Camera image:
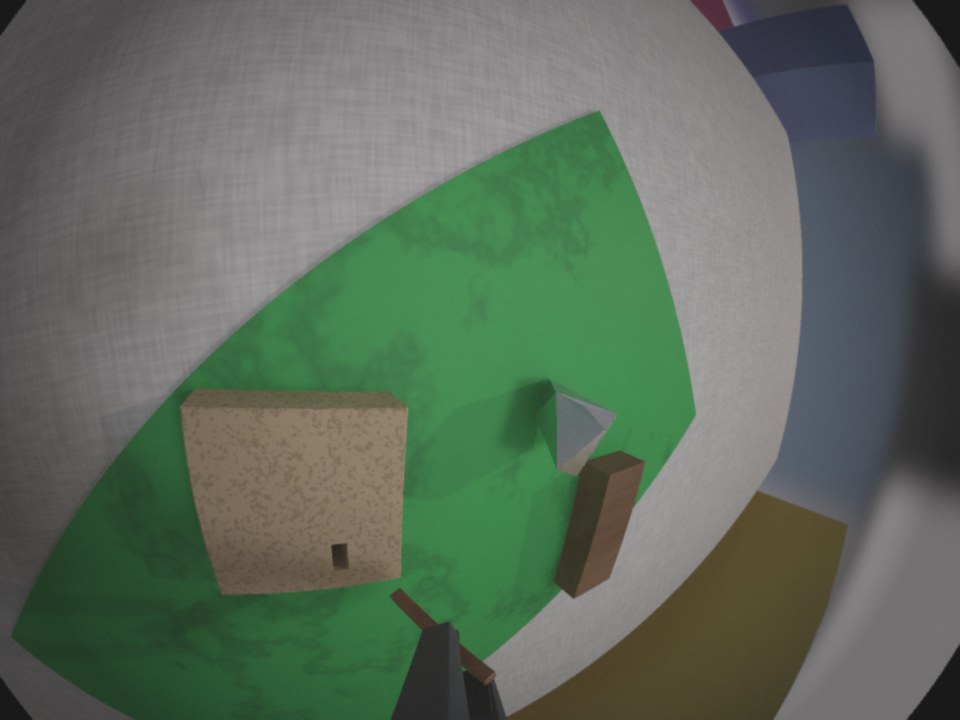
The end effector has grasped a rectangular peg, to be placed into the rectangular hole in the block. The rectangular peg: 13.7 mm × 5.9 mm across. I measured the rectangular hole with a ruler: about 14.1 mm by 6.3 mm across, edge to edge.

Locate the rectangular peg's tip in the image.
(398, 596)

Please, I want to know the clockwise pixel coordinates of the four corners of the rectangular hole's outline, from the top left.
(331, 545), (346, 543), (348, 569), (333, 571)

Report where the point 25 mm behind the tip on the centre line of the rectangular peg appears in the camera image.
(440, 637)

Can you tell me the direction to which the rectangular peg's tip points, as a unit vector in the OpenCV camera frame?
[-0.72, -0.33, 0.61]

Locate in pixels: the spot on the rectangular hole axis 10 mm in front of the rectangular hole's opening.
(345, 574)

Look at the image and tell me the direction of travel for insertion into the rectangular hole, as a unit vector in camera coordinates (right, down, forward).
[-0.49, -0.16, 0.86]

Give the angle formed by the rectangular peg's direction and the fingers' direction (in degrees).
49

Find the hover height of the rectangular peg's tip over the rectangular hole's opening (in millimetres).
11.1

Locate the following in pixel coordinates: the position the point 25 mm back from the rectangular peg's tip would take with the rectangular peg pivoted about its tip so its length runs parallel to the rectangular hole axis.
(422, 640)

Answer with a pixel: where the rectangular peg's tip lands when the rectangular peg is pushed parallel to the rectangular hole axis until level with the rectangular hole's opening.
(389, 579)

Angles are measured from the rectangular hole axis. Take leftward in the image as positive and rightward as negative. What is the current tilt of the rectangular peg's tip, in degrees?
16°

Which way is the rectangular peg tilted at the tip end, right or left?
Left

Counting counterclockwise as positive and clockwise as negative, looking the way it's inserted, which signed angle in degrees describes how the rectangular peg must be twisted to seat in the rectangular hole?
-24°

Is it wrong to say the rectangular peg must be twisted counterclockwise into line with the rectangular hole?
Yes

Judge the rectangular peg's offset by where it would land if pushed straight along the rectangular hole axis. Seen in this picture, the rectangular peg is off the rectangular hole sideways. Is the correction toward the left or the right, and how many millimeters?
Toward the left, 15.7 mm

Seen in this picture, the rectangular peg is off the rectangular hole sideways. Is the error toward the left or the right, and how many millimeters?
Toward the right, 15.7 mm

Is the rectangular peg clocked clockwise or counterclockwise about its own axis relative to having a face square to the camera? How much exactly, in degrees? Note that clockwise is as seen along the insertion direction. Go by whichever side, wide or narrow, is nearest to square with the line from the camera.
3 degrees clockwise

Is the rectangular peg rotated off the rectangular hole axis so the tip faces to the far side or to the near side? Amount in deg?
15 degrees to the near side

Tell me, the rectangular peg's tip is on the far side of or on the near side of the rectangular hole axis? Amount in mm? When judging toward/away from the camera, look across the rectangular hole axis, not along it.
21.3 mm to the far side
